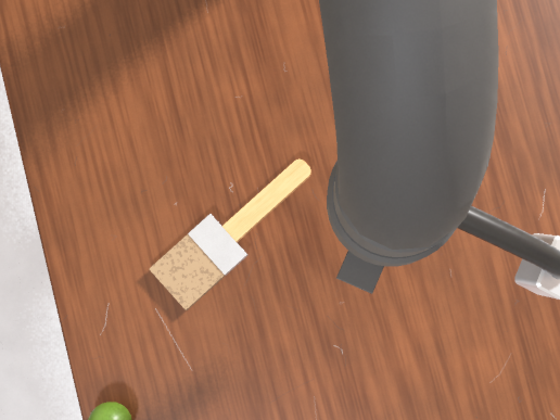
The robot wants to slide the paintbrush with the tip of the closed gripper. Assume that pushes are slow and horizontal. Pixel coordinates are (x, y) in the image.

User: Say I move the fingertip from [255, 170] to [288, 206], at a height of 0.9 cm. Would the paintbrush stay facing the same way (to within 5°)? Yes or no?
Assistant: No
